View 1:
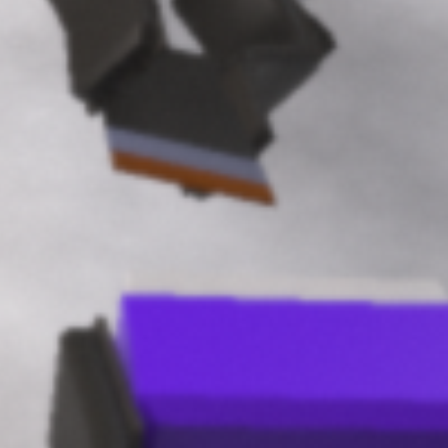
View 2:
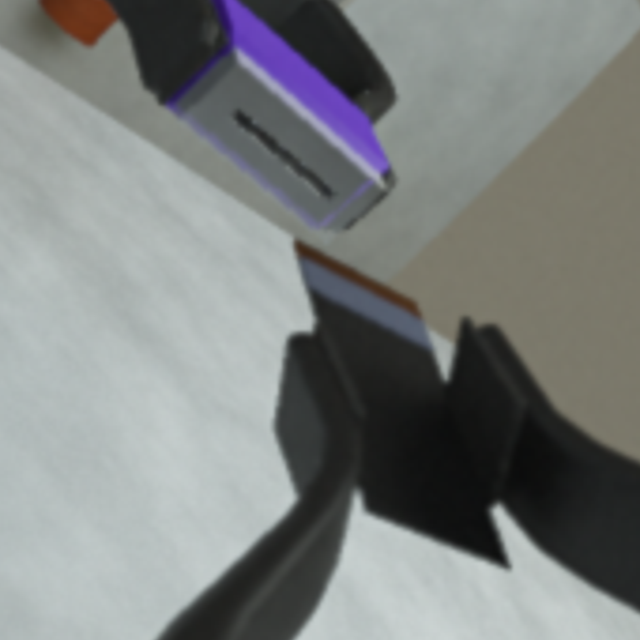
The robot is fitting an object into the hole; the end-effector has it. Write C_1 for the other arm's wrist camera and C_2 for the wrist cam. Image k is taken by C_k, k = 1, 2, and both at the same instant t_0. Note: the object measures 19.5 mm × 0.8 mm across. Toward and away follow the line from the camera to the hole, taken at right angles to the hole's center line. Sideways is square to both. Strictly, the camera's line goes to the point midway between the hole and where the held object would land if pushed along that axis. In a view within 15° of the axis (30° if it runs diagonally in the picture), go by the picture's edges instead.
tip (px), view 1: (195, 186)
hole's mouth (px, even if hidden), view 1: (277, 330)
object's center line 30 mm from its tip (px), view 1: (162, 82)
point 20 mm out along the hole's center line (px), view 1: (243, 231)
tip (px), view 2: (356, 273)
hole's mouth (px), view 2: (285, 157)
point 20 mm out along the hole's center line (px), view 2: (309, 236)
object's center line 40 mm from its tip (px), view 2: (431, 509)
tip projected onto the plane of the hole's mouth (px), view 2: (318, 166)
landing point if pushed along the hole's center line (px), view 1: (233, 309)
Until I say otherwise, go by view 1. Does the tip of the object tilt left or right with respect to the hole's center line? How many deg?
0 degrees
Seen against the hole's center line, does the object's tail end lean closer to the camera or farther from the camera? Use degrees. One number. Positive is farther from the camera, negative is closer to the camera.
0
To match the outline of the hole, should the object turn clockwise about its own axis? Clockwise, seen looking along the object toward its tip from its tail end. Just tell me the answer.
yes
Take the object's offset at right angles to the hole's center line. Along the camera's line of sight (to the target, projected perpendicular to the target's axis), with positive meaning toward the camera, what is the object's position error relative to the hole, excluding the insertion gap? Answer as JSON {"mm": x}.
{"mm": 4.0}
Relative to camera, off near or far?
Near
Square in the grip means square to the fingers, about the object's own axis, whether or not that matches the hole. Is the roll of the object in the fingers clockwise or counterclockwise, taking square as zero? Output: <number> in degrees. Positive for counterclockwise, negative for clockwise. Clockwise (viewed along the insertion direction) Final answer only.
-28
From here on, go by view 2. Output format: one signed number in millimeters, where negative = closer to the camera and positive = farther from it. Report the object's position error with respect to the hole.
3.2
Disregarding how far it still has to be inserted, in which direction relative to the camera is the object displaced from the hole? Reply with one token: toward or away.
away
